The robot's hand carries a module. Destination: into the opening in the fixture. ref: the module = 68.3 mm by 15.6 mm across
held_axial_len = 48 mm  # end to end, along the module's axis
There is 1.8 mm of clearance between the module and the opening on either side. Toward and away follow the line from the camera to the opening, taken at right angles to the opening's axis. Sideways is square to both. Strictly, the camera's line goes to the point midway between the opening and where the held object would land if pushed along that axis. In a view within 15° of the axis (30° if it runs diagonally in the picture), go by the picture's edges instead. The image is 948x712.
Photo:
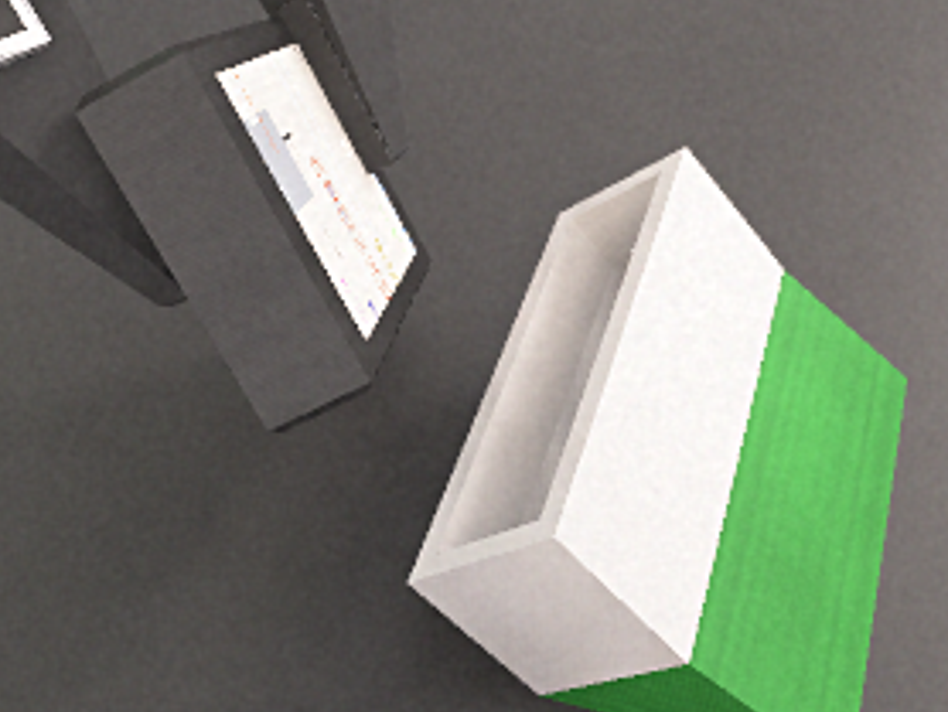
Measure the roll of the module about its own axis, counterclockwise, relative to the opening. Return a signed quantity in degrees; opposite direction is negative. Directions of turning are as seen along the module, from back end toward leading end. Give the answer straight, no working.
26.5
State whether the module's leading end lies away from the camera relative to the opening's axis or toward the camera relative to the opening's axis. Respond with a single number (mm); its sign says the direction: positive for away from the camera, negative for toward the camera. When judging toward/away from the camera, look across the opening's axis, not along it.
18.8
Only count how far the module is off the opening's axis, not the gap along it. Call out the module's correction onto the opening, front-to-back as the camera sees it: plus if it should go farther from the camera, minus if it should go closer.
-18.8 mm
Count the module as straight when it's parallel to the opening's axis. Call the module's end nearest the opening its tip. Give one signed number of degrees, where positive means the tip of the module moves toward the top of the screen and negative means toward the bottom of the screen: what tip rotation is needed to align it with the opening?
16.5
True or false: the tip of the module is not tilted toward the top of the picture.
True
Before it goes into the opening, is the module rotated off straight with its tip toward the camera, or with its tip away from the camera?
It's rotated with its tip toward the camera.
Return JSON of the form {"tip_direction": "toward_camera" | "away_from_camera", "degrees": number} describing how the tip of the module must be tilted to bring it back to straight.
{"tip_direction": "away_from_camera", "degrees": 9.0}
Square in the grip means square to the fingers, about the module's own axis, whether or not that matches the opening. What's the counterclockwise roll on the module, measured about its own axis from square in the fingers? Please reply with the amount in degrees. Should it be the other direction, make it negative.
25.9
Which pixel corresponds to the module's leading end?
(365, 340)
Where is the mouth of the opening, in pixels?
(557, 348)
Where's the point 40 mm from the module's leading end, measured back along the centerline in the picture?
(230, 100)
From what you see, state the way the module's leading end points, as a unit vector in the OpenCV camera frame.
[0.45, 0.83, 0.32]
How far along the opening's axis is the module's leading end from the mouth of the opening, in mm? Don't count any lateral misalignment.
15.2 mm
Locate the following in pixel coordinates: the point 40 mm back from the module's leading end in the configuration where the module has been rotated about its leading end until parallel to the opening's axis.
(167, 152)
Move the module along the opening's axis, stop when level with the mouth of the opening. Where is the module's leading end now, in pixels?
(431, 403)
